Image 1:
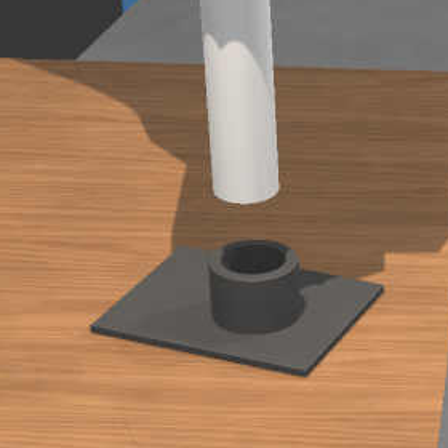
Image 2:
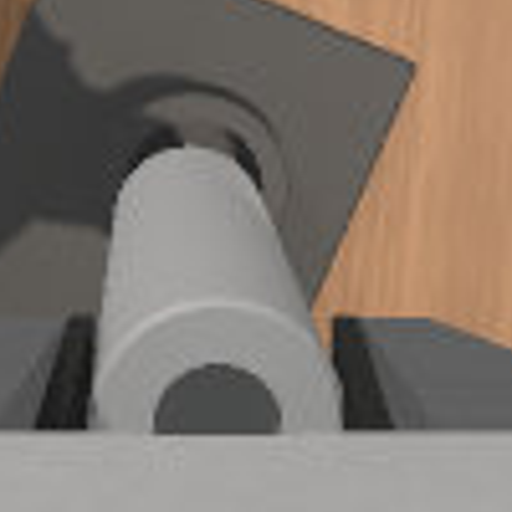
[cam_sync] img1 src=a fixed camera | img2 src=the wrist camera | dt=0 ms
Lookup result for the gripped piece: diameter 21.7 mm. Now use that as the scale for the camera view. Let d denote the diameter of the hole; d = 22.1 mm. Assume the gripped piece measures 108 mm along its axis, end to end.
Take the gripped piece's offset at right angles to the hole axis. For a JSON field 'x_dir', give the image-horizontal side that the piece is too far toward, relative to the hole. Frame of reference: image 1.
left
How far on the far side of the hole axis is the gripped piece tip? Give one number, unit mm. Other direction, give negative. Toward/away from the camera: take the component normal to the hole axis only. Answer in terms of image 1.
0
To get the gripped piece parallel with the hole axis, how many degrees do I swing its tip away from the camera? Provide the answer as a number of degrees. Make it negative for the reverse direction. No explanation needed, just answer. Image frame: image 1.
-2
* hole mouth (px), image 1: (253, 259)
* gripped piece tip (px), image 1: (246, 188)
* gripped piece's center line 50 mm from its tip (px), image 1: (237, 47)
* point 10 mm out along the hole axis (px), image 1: (252, 232)
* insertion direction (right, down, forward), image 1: [-0.02, 0.84, 0.54]
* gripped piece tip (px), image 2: (189, 221)
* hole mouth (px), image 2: (193, 188)
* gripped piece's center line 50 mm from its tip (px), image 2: (198, 289)
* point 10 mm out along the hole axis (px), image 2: (192, 197)
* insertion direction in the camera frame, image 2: [0.00, -0.20, 0.98]
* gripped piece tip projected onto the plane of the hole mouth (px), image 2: (191, 195)
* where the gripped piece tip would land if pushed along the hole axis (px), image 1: (250, 259)
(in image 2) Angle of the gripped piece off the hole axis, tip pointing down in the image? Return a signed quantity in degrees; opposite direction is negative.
0
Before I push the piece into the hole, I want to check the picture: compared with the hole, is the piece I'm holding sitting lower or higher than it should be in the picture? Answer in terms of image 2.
lower
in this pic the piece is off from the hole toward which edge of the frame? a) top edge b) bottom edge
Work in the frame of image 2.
b
